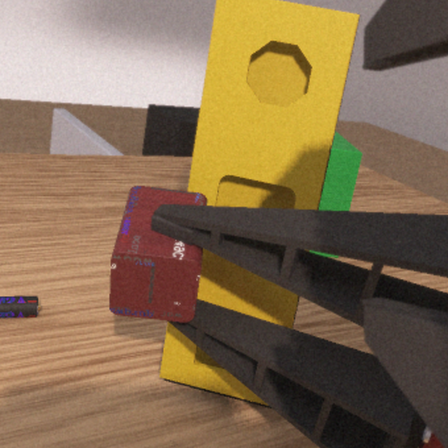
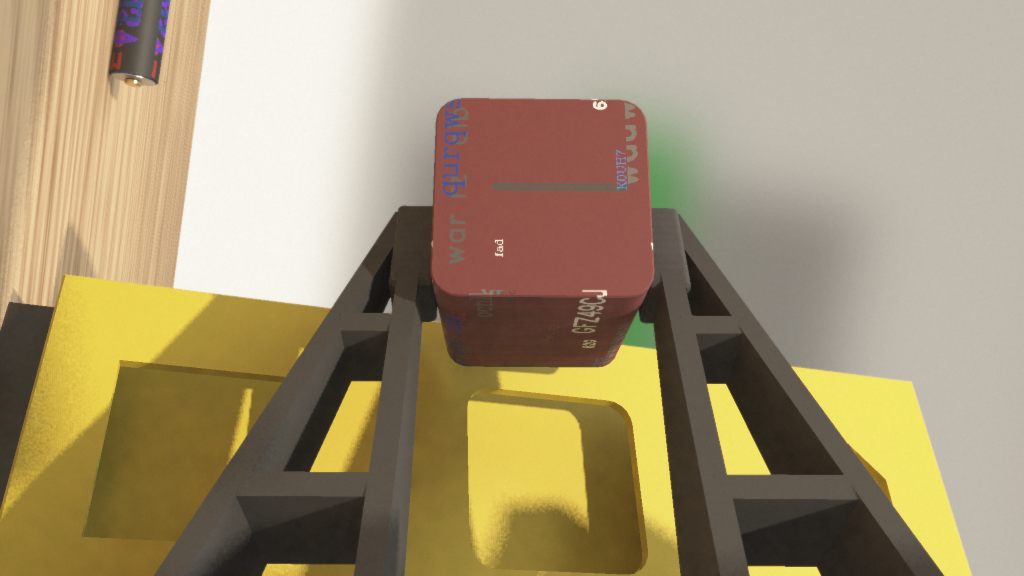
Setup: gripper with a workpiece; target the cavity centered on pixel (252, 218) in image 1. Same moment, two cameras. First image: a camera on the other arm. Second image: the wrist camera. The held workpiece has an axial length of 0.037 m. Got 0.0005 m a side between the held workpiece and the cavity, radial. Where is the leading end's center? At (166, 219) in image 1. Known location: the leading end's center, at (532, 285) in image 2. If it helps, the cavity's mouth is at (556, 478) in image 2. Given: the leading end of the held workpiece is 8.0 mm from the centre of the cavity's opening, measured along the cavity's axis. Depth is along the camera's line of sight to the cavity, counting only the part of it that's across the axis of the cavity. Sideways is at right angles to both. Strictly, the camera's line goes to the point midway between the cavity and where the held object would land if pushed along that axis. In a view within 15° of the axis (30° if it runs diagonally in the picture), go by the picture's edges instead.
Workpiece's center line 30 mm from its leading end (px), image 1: (156, 274)
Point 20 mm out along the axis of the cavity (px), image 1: (242, 234)
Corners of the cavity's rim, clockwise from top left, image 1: (220, 172), (297, 189), (283, 262), (208, 245)
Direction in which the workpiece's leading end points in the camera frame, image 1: [-0.01, -0.56, 0.83]
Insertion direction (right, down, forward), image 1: [0.17, -0.24, 0.95]
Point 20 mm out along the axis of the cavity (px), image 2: (606, 431)
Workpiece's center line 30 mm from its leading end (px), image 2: (539, 215)
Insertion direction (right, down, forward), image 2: [-0.32, 0.51, 0.80]
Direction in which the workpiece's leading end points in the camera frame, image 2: [-0.01, 0.33, 0.95]
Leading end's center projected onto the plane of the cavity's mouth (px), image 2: (517, 308)
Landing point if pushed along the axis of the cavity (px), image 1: (172, 213)

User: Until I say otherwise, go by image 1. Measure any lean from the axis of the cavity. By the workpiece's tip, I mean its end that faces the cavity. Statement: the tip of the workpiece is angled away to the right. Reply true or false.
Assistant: false

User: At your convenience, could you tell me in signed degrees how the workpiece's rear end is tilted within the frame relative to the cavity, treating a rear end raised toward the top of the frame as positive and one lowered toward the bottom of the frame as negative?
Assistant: -20°
